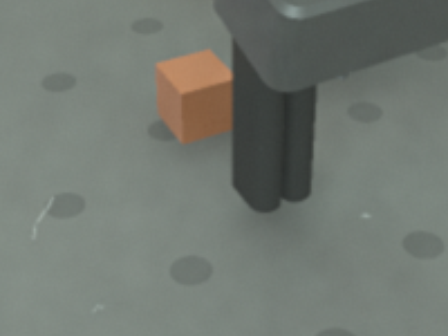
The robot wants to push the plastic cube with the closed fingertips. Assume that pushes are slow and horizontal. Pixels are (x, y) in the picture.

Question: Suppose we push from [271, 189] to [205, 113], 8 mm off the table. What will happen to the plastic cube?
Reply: It slides along with almost no turn.
